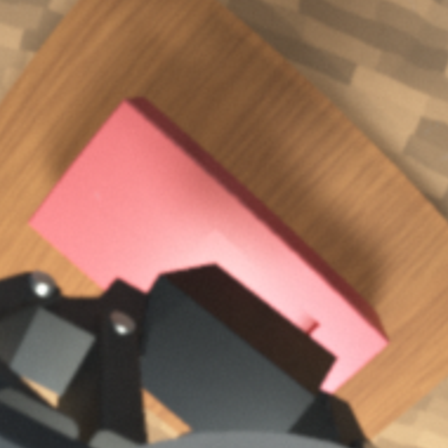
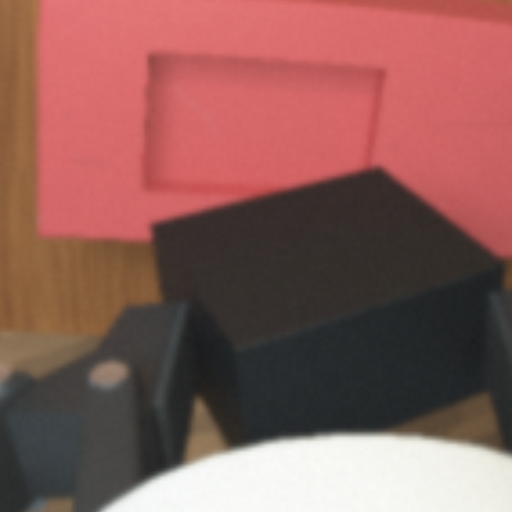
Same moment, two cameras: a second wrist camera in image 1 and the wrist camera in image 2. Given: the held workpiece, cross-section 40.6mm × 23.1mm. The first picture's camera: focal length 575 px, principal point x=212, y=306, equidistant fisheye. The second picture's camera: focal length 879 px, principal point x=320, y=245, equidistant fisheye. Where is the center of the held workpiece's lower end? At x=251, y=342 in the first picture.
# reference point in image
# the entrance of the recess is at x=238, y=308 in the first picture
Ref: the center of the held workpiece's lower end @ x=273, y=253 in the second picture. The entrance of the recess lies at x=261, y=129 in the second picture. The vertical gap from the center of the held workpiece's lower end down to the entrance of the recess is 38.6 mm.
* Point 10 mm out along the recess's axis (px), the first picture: x=236, y=320
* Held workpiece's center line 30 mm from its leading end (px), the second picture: x=359, y=350
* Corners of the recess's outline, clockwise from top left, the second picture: x=148, y=51, x=386, y=68, x=365, y=203, x=141, y=191
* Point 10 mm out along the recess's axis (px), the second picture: x=266, y=147
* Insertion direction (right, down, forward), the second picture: [-0.14, -0.46, 0.88]
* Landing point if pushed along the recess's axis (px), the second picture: x=255, y=166
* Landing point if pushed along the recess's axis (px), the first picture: x=256, y=293
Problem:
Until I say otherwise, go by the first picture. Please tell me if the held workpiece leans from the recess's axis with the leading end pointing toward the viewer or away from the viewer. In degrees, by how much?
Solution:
Away, 11°
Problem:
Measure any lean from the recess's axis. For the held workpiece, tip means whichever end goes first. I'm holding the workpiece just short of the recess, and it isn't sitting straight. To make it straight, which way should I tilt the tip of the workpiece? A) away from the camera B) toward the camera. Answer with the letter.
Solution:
B
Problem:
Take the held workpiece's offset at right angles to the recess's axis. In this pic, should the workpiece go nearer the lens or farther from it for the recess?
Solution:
Farther
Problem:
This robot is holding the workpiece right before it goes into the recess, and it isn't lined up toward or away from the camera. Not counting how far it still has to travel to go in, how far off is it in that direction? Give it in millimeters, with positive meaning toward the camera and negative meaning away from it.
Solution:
+6 mm
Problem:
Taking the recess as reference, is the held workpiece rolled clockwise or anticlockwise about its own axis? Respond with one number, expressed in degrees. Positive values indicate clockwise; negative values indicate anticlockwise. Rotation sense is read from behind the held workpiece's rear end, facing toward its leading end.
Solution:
-10
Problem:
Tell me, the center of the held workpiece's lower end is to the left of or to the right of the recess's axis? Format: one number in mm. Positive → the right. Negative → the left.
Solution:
5
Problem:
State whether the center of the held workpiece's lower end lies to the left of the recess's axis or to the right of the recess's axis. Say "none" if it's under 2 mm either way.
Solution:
Right
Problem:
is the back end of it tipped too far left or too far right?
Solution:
left
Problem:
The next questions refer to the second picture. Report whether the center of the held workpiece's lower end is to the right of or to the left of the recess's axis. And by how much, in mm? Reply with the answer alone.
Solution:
Left, 3 mm
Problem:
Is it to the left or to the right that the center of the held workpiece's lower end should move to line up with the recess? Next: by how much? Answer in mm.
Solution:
Right, 3 mm
